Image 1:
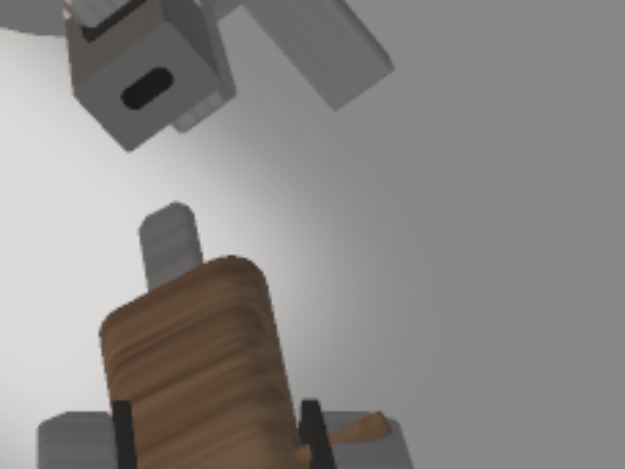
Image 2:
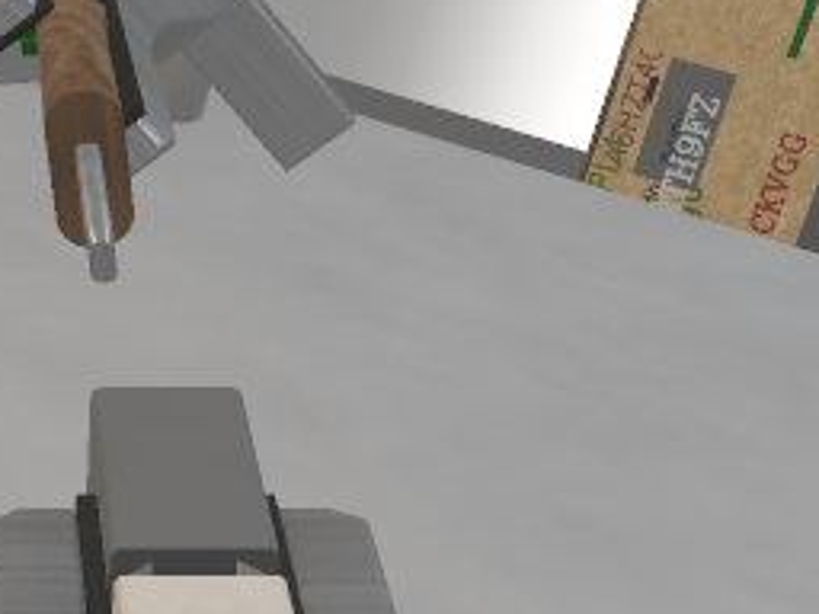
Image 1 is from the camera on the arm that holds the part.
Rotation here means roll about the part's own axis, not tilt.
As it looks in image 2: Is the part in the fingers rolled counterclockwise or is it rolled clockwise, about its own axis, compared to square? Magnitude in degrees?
clockwise, 31.5°
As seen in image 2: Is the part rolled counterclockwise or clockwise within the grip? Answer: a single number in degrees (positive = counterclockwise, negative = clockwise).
-31.5
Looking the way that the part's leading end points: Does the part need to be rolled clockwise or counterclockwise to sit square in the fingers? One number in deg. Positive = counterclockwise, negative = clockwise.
-31.5
